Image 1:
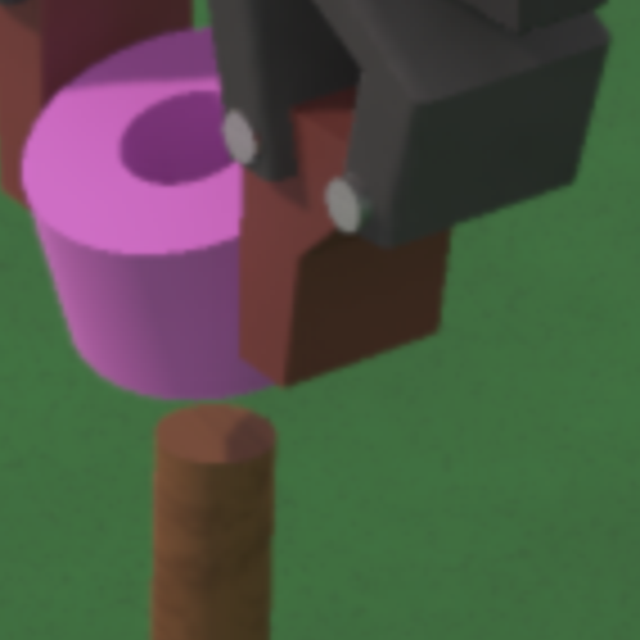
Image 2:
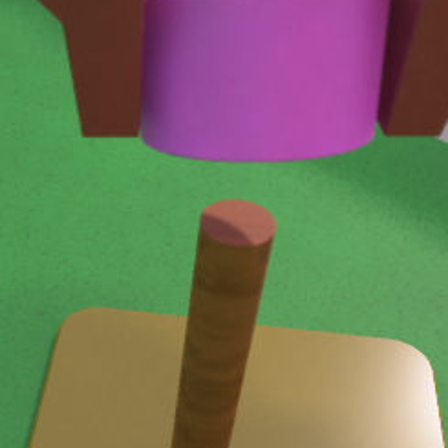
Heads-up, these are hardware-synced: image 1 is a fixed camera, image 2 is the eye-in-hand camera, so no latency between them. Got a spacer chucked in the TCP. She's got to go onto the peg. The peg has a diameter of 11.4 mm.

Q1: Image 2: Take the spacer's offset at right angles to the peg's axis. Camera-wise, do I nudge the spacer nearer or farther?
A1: farther
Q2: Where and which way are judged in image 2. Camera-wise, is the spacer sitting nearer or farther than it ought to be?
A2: nearer
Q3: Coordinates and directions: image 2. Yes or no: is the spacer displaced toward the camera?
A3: Yes
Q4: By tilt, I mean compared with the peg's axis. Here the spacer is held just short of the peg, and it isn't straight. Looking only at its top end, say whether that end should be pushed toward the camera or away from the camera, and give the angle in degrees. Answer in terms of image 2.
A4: Toward the camera, 18°
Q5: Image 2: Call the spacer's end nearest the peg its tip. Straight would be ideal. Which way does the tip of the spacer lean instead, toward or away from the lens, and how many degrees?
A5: Toward the lens, 18°
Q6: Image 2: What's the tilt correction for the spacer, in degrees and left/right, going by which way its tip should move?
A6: 7° left
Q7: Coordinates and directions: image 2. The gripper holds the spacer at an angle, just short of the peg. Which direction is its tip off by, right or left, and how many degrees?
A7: Right, 7 degrees
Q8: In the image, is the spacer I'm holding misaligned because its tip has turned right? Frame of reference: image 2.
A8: Yes
